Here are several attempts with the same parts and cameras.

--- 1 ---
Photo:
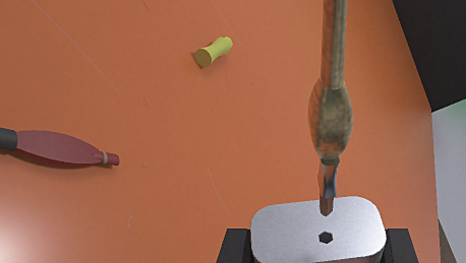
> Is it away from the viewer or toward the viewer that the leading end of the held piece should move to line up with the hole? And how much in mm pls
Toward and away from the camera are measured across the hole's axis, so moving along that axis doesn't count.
0 mm
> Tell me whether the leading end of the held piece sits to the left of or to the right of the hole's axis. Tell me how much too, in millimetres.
0 mm
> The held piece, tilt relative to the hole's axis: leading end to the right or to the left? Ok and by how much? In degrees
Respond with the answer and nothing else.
left, 0.3°
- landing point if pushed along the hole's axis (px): (324, 237)

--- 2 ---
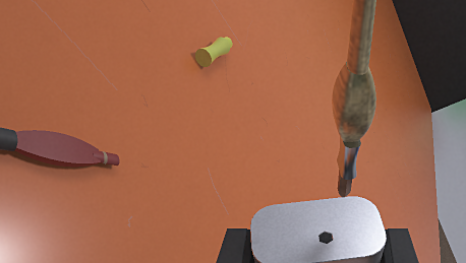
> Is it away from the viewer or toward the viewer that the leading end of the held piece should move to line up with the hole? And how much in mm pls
toward, 8 mm
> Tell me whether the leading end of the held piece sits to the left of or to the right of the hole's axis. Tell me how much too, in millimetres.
right, 4 mm
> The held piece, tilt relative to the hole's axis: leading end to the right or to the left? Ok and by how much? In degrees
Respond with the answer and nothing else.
left, 0.6°
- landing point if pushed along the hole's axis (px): (341, 218)

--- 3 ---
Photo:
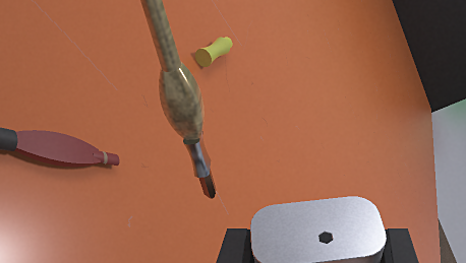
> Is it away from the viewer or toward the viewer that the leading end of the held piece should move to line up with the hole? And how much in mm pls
toward, 17 mm
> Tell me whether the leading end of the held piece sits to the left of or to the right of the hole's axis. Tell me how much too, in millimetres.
left, 31 mm
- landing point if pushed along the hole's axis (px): (216, 210)
